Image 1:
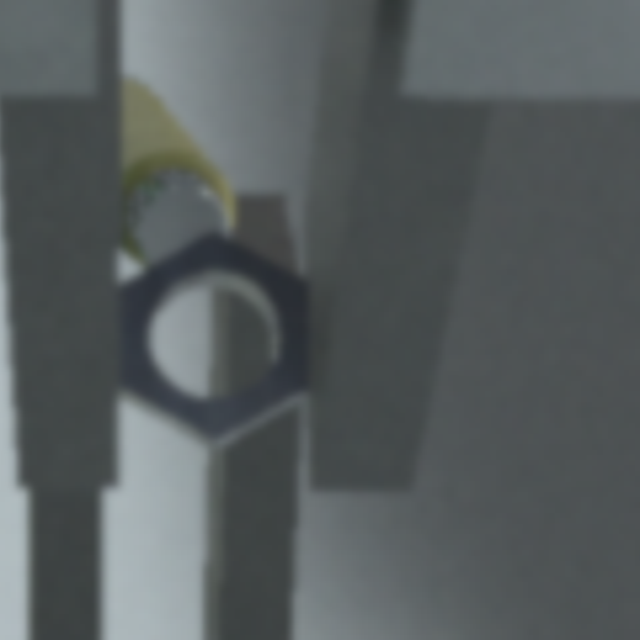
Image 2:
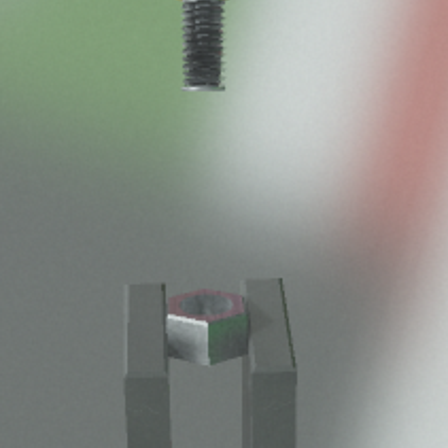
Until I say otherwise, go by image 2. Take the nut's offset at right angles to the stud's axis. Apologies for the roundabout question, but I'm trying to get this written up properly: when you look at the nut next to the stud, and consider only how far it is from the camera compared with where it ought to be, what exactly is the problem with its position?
It's too close to the camera
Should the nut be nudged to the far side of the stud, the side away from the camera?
Yes
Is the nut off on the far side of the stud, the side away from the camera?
No
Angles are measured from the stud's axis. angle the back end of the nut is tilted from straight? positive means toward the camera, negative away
-15°
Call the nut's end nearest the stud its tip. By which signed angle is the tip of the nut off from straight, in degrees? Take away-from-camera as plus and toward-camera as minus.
-15°
